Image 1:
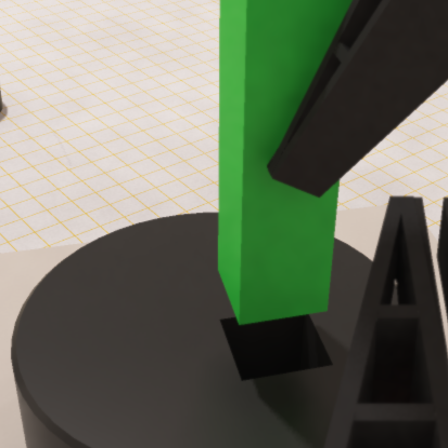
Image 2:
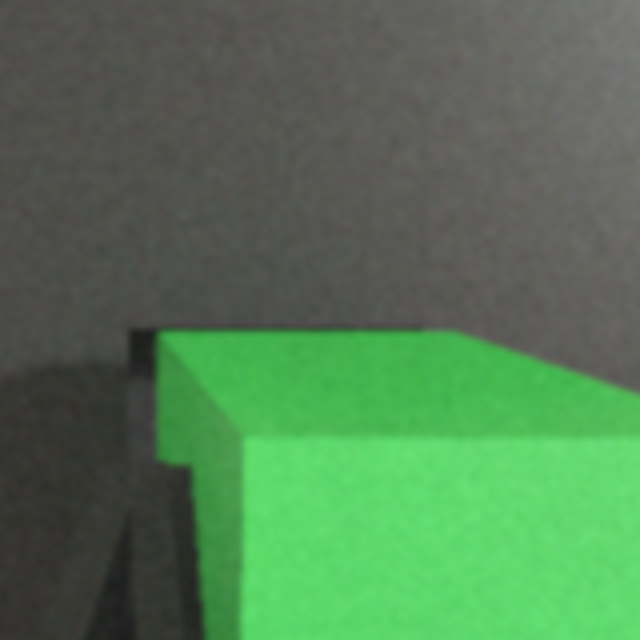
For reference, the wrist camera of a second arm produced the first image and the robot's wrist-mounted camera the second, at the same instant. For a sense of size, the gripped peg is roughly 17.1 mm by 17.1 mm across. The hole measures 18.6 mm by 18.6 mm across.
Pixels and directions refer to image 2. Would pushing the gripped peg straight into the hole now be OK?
No. Shift the gripped peg 1 mm to the left and 1 mm toward the bottom of the picture. Then slide it straight in.
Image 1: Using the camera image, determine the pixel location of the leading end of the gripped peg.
x=271, y=289
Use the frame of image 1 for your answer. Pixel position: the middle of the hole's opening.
x=275, y=341
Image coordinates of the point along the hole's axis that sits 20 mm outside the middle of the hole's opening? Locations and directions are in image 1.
x=279, y=263
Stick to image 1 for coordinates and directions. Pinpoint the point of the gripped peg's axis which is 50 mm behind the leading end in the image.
x=283, y=50
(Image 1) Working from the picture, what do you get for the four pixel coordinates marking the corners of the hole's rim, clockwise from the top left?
x=219, y=319, x=305, y=306, x=333, y=364, x=241, y=381
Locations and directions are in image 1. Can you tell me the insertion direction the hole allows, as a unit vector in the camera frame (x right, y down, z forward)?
[-0.06, 0.81, 0.59]
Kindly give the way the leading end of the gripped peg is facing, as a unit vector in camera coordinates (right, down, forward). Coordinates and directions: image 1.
[-0.06, 0.81, 0.59]
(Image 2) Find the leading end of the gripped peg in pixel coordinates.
x=304, y=479
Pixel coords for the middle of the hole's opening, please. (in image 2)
x=274, y=473
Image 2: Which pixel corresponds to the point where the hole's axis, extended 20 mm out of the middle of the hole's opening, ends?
x=306, y=513
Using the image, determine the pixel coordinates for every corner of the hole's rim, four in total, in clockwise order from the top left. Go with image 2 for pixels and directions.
x=128, y=327, x=423, y=327, x=417, y=617, x=127, y=617
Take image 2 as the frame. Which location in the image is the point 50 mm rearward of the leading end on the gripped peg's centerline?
x=437, y=625
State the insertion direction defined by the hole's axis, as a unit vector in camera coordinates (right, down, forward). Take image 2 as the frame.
[0.00, -0.16, 0.99]
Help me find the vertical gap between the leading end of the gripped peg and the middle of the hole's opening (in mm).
13 mm
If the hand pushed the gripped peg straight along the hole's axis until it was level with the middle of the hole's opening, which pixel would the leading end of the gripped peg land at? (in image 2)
x=283, y=456
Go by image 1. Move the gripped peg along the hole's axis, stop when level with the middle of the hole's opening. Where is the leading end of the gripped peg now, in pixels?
x=268, y=340
